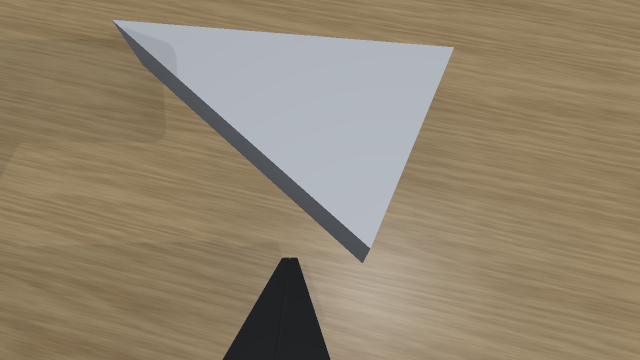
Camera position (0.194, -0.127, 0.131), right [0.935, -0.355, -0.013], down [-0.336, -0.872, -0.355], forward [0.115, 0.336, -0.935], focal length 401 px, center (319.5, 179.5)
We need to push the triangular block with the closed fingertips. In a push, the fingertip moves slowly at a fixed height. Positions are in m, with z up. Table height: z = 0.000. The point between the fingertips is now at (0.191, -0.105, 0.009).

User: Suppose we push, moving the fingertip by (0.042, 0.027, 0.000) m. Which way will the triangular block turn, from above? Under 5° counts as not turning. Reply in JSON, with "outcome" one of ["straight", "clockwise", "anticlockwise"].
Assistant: {"outcome": "anticlockwise"}

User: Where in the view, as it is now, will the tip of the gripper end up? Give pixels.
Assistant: (380, 143)

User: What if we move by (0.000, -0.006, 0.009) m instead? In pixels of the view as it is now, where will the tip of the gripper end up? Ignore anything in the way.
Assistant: (294, 280)
